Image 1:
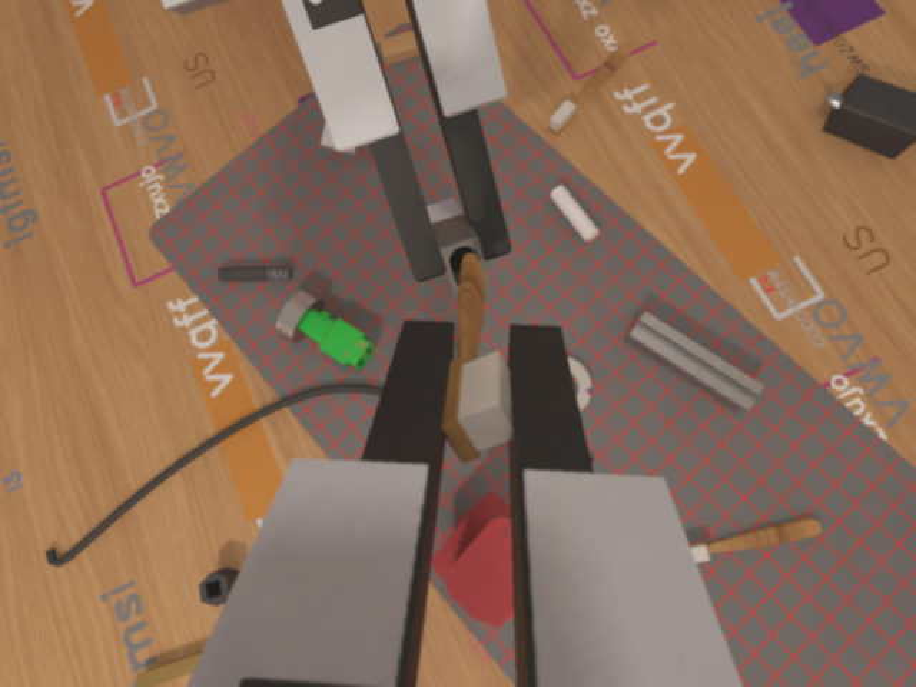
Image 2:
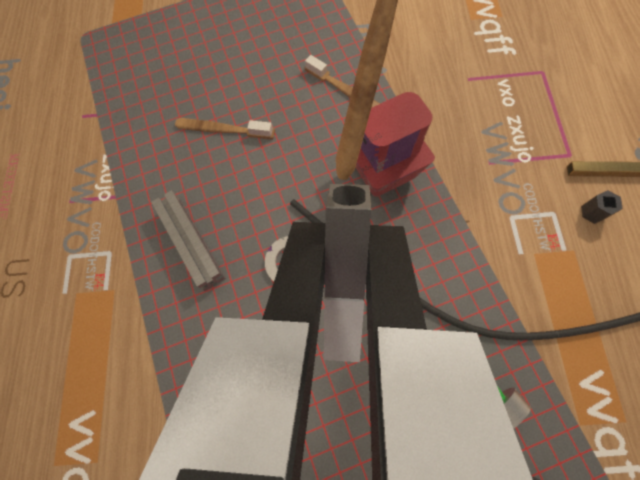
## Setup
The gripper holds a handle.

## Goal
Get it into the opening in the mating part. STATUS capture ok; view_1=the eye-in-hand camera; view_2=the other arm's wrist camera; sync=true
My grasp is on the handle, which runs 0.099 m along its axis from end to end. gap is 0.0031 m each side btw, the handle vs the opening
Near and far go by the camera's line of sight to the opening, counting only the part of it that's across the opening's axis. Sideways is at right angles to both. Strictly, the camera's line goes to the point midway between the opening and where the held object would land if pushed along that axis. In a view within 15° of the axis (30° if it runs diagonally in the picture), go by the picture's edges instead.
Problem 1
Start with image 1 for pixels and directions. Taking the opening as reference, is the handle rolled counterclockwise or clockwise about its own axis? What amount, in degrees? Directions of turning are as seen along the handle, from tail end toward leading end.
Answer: Counterclockwise, 11°

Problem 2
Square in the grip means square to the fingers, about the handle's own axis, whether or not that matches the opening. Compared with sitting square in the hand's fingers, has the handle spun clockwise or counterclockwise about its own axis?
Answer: Counterclockwise

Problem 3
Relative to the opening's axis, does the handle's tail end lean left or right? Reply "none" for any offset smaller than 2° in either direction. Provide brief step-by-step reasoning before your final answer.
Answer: Leading end at (474, 263)
50 mm back along its center line: (468, 329)
If it were straight, that would be at (505, 320)
The difference has a component of 36.5 px left
At about 3.59 px/mm, that's 36.5 / 3.59 = 10.2 mm
Its tail end leans asin(10.2 / 50) = 12° that way, so its leading end points right
So: Left

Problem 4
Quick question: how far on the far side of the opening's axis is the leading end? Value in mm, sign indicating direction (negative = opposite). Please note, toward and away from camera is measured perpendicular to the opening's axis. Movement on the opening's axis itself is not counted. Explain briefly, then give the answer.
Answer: Image 1: leading end at (474, 263), opening at (466, 268)
Image 2: leading end at (341, 175), opening at (349, 195)
Let g be the gap along the axis, d the offset away from image 1's camera, and s the offset to the right in image 1
s ≈ 3.3 mm
In image 1 it looks -0.4 mm out along the axis: 0.36 g + 0.93 d - 0.02 s = -0.4
In image 2 it looks 6.1 mm out along the axis: 0.92 g + 0.37 d - 0.07 s = 6.1
Solving: g = 8.3 mm, d = -3.6 mm
So: -3.6
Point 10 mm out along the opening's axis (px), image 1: (471, 277)
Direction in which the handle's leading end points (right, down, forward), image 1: [0.06, -0.49, 0.87]
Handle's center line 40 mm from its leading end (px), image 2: (376, 39)
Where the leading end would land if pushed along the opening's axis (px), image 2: (340, 199)
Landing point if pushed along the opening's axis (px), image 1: (470, 256)
